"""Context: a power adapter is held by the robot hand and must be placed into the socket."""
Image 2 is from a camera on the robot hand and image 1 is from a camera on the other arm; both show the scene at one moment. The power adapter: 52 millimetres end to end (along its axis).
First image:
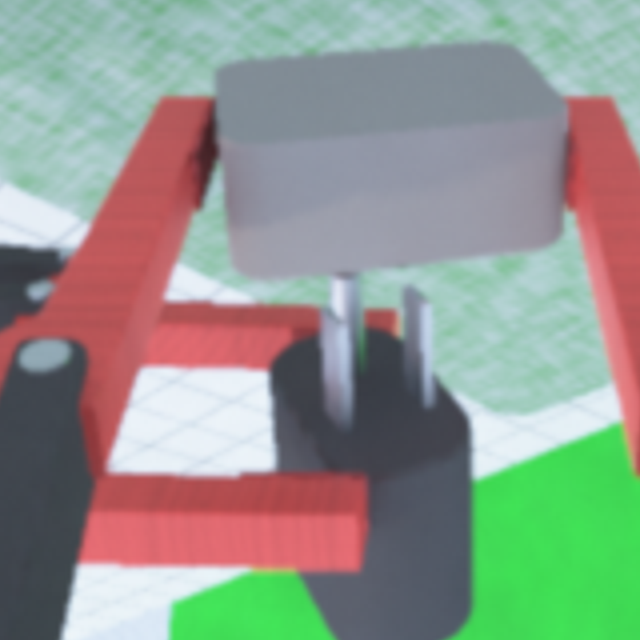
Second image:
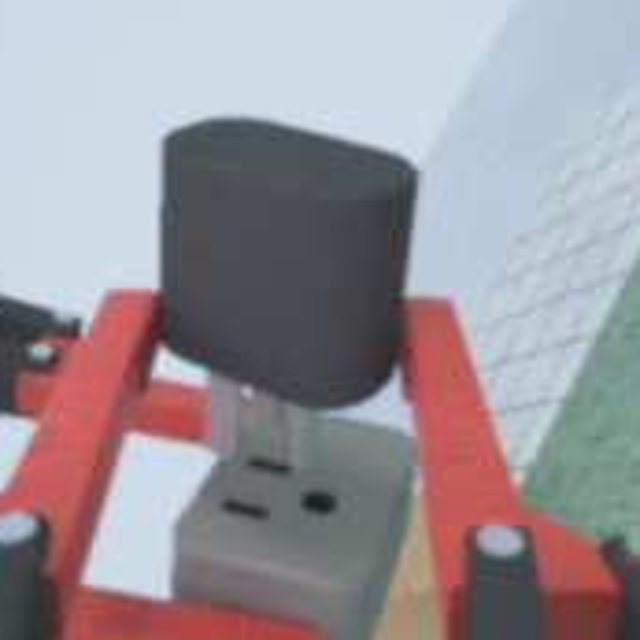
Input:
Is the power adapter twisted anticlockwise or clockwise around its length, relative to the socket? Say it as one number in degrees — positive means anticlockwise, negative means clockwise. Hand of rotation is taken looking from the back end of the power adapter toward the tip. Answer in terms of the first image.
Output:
-16
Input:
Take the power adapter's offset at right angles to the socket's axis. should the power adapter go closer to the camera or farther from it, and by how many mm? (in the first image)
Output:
farther from the camera, 3.3 mm
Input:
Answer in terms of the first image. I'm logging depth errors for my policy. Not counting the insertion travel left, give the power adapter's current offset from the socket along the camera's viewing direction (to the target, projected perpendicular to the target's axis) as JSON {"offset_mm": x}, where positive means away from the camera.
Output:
{"offset_mm": -3.3}
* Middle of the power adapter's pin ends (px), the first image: (361, 286)
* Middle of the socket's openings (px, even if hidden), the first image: (356, 224)
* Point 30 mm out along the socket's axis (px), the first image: (364, 399)
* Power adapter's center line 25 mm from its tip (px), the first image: (367, 430)
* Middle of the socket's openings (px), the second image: (286, 493)
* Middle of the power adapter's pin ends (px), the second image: (269, 448)
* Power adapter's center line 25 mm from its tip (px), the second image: (278, 314)
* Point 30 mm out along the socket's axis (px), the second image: (297, 338)
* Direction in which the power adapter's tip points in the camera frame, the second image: [-0.07, 0.90, 0.43]
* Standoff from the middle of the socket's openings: 8.4 mm
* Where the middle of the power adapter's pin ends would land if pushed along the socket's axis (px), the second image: (267, 489)
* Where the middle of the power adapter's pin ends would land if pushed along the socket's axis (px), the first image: (358, 235)
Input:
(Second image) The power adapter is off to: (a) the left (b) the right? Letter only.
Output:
a
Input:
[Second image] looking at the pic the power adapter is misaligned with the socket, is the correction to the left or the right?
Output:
to the right
